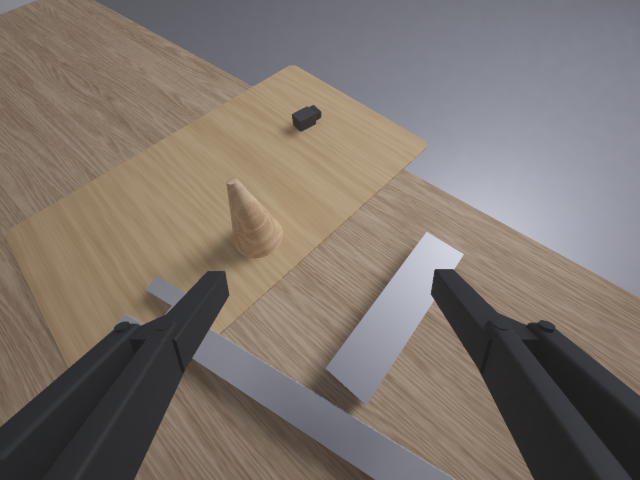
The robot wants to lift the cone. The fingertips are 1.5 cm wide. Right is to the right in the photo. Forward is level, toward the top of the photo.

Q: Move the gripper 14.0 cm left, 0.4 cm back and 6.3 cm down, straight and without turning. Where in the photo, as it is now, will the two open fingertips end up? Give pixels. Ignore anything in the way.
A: [66, 318] and [207, 318]

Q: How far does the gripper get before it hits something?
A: All the way

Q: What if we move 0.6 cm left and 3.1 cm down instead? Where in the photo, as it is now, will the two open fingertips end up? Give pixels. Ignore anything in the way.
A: [234, 299] and [405, 299]

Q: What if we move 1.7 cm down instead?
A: [237, 293] and [422, 292]

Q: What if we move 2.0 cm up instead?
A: [213, 269] and [447, 267]

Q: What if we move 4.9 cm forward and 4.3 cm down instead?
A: [257, 239] and [399, 237]

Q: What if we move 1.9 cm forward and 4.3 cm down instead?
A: [253, 276] and [405, 275]

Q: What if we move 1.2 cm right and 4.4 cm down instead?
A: [267, 304] and [427, 304]

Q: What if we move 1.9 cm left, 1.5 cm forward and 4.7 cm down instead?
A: [226, 284] and [377, 283]

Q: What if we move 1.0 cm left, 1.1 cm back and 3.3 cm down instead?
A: [226, 319] and [400, 318]
